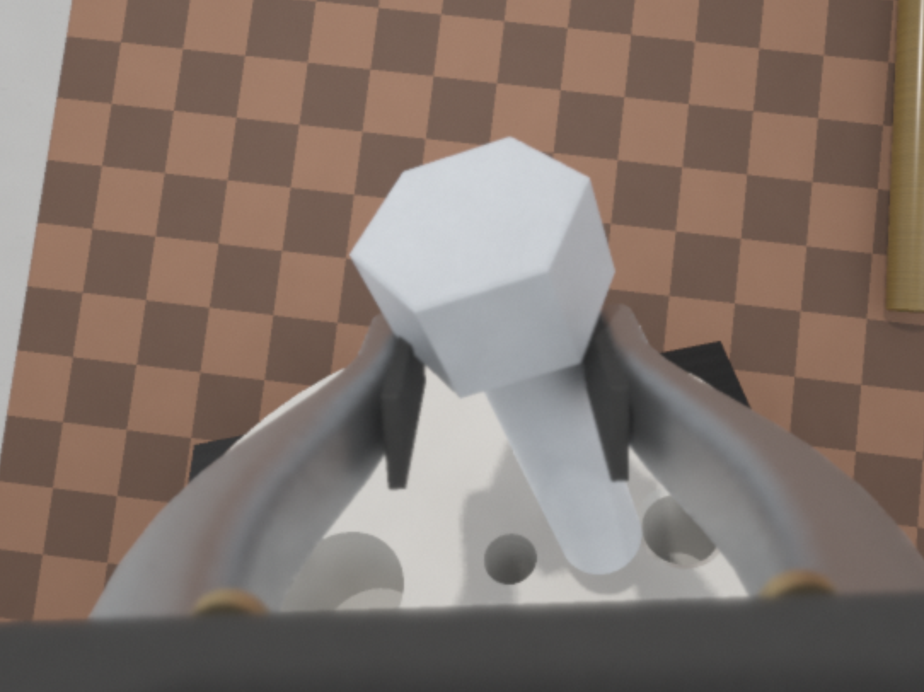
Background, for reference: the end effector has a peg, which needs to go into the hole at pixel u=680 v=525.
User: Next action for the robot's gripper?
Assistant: Tilt the peg's back end 8° right, pivoting on its tip. Shift the peg 17 mm right and 11 mm away from the camera. Then guide it straight in.
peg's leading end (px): (600, 534)
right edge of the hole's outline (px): (720, 525)
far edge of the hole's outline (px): (678, 491)
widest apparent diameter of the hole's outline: 80 px
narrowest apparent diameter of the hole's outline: 69 px
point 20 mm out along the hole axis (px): (681, 477)
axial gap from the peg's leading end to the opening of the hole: 15 mm
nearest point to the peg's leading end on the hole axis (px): (681, 489)
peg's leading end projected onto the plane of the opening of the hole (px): (604, 568)
